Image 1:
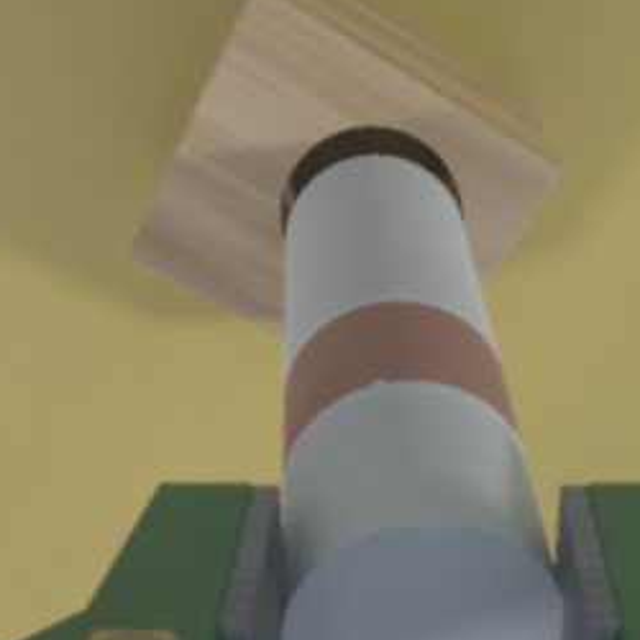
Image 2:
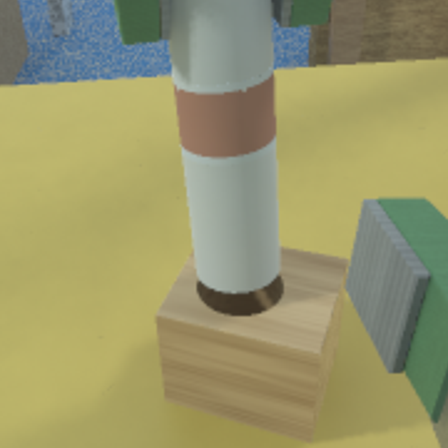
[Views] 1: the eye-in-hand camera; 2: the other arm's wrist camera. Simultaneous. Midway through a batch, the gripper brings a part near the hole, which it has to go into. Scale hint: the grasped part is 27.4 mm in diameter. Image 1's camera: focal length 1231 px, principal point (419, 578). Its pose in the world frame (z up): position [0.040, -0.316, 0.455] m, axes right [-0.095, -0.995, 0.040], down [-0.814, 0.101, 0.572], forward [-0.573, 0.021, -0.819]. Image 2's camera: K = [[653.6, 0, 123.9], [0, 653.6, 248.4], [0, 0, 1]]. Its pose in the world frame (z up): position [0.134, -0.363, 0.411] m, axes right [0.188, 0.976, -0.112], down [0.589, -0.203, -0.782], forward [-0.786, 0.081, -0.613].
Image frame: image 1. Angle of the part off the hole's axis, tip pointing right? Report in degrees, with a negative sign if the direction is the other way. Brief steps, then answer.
Tip at (374, 241)
50 mm back along its center line: (396, 408)
If it were straight, that would be at (379, 384)
The difference has a component of 16.5 px right
At about 8.2 px/mm, that's 16.5 / 8.2 = 2.0 mm
Its tail end leans asin(2.0 / 50) = 2° that way, so its tip points left
=> -2
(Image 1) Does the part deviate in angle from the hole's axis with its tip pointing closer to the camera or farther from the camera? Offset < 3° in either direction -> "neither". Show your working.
Tip at (374, 241)
50 mm back along its center line: (396, 408)
If it were straight, that would be at (379, 384)
The difference has a component of 25.4 px farther from the camera
At about 7.42 px/mm, that's 25.4 / 7.42 = 3.4 mm
Its tail end leans asin(3.4 / 50) = 4° that way, so its tip points closer to the camera
=> closer
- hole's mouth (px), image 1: (371, 219)
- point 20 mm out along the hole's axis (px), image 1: (373, 265)
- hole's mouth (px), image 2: (239, 286)
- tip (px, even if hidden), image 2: (237, 269)
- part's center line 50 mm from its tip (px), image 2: (227, 131)
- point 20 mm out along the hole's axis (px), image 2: (239, 239)
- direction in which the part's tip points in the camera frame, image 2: [0.16, 0.81, 0.56]
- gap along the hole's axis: 6.6 mm
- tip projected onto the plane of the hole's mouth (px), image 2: (238, 284)
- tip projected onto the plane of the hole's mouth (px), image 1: (374, 226)
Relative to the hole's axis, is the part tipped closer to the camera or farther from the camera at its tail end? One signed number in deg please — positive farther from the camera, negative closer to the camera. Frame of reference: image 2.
3
